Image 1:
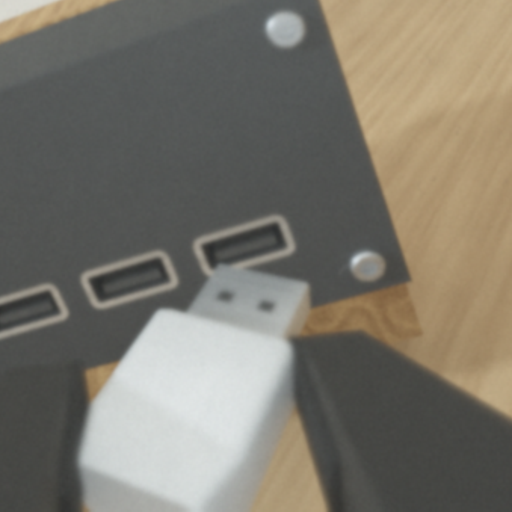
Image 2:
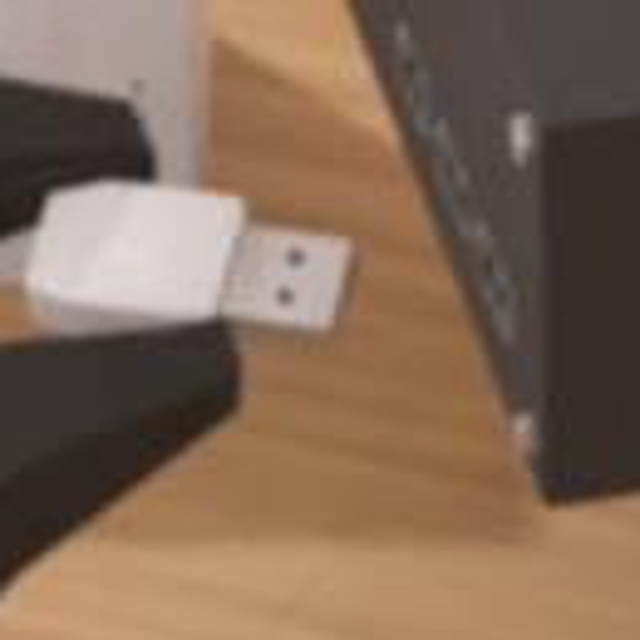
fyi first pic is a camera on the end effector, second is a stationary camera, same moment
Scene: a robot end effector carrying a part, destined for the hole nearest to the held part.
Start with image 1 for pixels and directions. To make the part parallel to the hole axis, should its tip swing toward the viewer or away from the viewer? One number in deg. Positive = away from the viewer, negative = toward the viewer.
5
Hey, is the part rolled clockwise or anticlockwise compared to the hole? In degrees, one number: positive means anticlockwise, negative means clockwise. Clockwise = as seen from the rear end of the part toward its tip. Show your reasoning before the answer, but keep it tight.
Across its tip, its midline runs from [220, 276] to [309, 297]
Matched to the hole, that would run from [223, 286] to [307, 286]
So it's rolled about 16° clockwise
=> -16
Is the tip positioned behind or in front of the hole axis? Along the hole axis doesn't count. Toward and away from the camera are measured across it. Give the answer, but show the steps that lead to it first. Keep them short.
Image 1: tip at [263, 286], hole at [243, 246]
Image 2: tip at [344, 297], hole at [494, 281]
Let g be the gap along the axis, d the offset away from image 1's camera, and s the offset to the right in image 1
s ≈ 2.3 mm
In image 1 it looks 5.1 mm out along the axis: 0.52 g + 0.85 d - 0.02 s = 5.1
In image 2 it looks 15.8 mm out along the axis: 0.98 g + 0.15 d - 0.11 s = 15.8
Solving: g = 17.1 mm, d = -4.4 mm
=> In front
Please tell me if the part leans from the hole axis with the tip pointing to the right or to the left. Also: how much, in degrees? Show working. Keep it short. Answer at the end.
Tip at [263, 286]
30 mm back along its center line: [151, 484]
If it were straight, that would be at [282, 485]
The difference has a component of 133.5 px to the left
At about 10.94 px/mm, that's 133.5 / 10.94 = 12.2 mm
Its rear end leans asin(12.2 / 30) = 24° that way, so its tip points to the right
=> Right, 24 degrees
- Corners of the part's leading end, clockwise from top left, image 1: [219, 262], [309, 282], [310, 311], [222, 290]
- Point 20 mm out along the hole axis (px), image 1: [248, 331]
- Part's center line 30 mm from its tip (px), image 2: [66, 260]
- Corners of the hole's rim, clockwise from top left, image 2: [480, 228], [508, 297], [508, 335], [480, 266]
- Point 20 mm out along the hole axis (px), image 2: [310, 309]
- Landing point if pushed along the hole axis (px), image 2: [501, 273]
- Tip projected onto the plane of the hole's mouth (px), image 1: [257, 219]
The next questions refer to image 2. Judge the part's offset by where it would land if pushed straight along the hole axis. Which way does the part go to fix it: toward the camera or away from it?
Away from the camera, 4.9 mm.
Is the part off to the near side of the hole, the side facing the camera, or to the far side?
near
